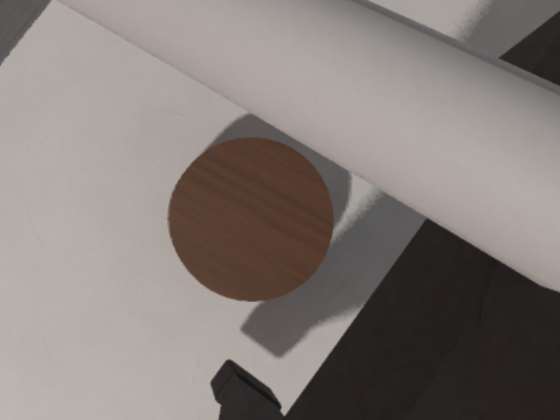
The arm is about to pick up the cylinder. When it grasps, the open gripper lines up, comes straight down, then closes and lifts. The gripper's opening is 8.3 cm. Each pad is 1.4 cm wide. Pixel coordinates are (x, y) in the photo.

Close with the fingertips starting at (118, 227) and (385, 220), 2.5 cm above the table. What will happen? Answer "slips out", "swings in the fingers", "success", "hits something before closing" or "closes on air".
success
